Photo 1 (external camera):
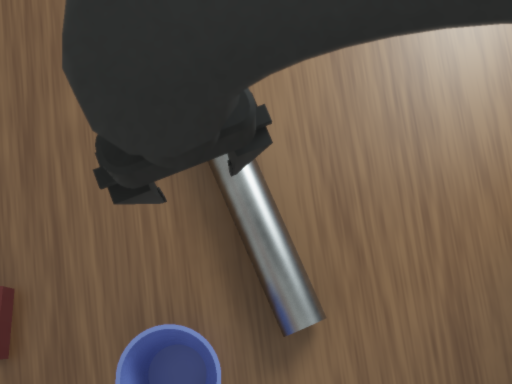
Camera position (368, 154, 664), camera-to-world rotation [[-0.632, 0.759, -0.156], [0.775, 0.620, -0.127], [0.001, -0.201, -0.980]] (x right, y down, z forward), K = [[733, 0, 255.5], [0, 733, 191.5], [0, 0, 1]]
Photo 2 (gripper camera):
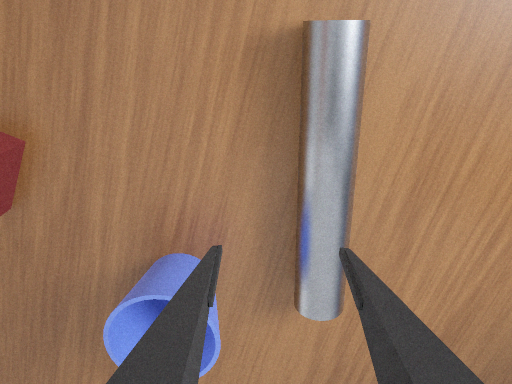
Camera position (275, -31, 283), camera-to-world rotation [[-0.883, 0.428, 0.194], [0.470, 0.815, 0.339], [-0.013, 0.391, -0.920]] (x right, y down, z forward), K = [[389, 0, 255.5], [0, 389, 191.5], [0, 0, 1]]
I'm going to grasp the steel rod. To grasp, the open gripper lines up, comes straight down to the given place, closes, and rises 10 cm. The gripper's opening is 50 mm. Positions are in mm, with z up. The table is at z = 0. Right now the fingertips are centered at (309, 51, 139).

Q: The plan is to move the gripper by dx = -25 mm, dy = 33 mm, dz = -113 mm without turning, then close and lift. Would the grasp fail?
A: Yes.

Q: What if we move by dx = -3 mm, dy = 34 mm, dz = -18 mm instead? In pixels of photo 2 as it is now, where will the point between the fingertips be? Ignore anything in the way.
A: (315, 280)

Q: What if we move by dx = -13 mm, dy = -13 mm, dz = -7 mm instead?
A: (292, 206)

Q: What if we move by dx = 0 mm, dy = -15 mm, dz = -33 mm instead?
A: (264, 191)

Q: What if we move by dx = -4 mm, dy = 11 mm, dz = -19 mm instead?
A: (296, 243)
